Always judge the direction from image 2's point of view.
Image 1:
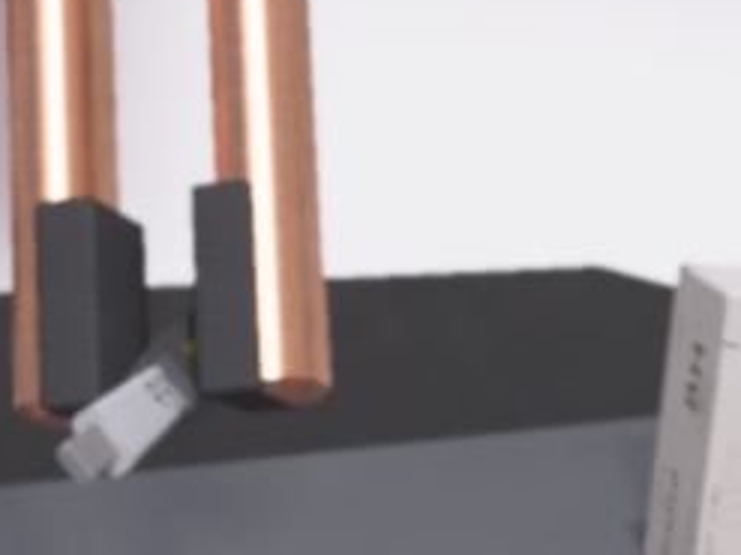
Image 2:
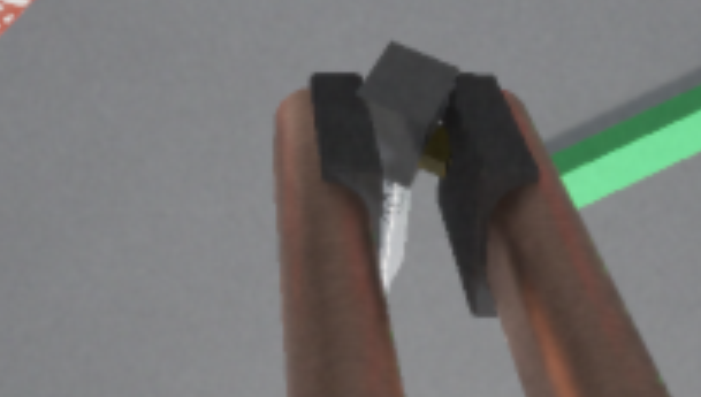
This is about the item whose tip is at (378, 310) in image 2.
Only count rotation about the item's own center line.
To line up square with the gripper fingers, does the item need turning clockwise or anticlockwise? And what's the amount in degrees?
31° anticlockwise
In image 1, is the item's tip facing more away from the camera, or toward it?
Toward
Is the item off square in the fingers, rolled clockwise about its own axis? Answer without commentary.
Yes
